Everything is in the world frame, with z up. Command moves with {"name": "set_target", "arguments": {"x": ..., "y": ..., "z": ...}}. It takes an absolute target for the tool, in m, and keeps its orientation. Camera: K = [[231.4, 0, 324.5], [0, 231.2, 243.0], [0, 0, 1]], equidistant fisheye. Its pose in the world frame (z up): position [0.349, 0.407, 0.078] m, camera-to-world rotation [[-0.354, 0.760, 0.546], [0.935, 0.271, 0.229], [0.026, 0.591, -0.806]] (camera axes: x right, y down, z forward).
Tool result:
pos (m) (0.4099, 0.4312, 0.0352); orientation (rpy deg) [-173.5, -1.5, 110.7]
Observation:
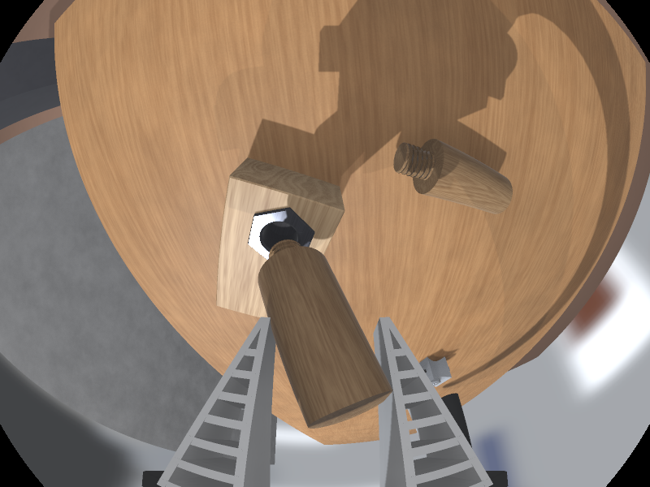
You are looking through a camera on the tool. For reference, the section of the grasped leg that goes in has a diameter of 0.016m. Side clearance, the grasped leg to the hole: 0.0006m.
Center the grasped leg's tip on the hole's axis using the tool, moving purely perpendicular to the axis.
{"name": "set_target", "arguments": {"x": 0.4085, "y": 0.4271, "z": 0.0352}}
